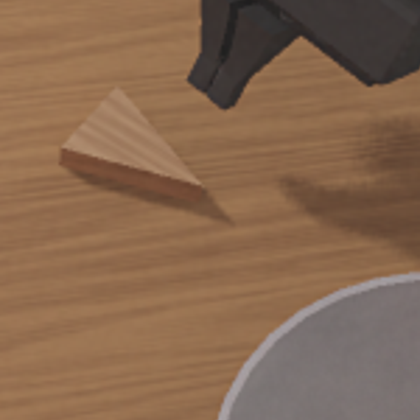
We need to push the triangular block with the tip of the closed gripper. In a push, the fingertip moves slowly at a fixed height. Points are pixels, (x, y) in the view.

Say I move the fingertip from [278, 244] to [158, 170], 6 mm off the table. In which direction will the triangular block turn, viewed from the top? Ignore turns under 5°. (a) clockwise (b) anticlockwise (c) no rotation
c

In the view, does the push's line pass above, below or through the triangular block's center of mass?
Through it

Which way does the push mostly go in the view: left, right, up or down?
left
